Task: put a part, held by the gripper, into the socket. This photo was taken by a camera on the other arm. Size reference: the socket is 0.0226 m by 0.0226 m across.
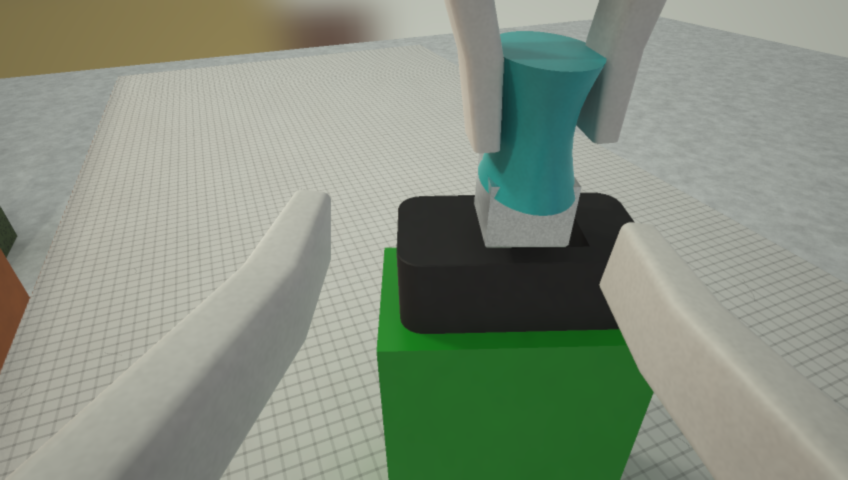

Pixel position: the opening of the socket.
(540, 225)

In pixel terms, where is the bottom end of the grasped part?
(517, 225)

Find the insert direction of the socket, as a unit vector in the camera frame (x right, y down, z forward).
[0.01, 0.83, 0.56]

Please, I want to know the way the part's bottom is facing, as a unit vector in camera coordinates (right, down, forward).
[-0.03, 0.83, 0.56]

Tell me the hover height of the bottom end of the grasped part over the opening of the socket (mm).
7.3 mm

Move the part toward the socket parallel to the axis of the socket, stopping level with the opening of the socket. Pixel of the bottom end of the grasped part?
(515, 247)

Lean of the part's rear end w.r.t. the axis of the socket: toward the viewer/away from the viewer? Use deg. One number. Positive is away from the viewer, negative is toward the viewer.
1

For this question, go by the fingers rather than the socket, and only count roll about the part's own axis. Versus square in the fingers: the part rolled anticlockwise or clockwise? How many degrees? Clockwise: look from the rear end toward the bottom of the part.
clockwise, 3 deg

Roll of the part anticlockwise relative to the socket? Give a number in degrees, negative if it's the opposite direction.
1

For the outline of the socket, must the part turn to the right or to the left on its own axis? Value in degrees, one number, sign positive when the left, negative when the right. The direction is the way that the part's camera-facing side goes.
1

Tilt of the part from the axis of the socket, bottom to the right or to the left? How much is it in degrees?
left, 2 deg

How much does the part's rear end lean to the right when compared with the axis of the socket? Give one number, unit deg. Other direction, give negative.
2

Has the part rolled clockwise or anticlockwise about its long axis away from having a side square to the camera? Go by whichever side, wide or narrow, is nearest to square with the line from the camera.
anticlockwise

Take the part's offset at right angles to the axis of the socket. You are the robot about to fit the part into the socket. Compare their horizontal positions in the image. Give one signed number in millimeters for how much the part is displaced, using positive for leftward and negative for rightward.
+6.4 mm

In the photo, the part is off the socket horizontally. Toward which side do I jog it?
The right side

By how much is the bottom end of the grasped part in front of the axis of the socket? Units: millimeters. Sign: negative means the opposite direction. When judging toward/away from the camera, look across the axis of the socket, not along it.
13.3
